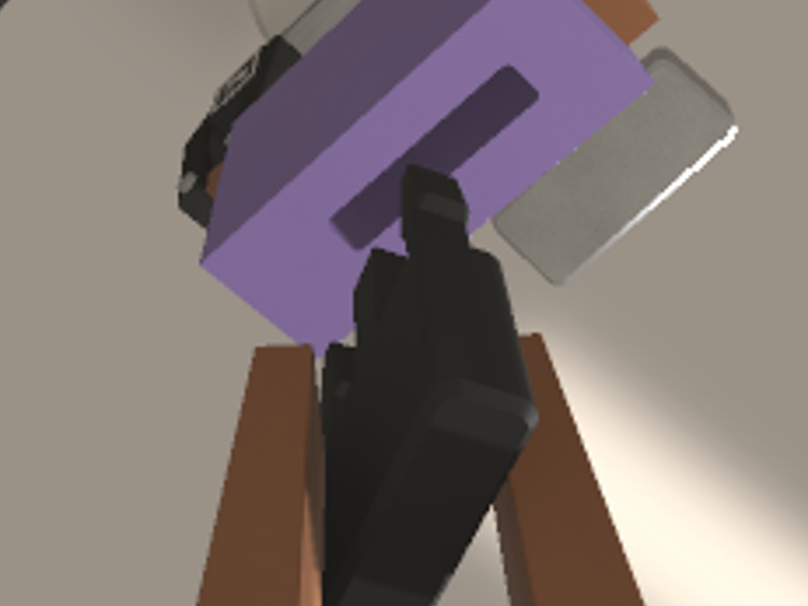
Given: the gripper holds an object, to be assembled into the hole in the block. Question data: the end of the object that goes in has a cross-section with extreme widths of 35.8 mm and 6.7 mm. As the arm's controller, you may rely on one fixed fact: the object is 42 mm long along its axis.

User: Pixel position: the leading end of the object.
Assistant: (387, 273)
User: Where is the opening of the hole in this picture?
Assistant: (429, 161)
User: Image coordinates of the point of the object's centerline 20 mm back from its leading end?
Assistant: (394, 385)
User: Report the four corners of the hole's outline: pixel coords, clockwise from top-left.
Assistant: (323, 223), (507, 61), (543, 95), (358, 253)
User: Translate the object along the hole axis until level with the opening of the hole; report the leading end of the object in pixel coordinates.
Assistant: (383, 204)
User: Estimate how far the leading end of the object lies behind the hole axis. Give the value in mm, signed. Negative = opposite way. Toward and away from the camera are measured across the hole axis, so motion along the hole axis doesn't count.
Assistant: +6.2
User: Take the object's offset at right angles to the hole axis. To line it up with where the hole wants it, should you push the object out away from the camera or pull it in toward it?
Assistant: Pull in
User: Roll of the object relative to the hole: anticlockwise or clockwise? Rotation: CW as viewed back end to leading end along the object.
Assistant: Anticlockwise
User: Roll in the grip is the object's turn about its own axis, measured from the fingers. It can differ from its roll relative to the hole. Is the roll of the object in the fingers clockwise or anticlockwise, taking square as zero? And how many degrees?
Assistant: Clockwise, 24°
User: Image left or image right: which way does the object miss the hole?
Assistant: Image left
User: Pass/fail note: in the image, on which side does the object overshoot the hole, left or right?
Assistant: Left
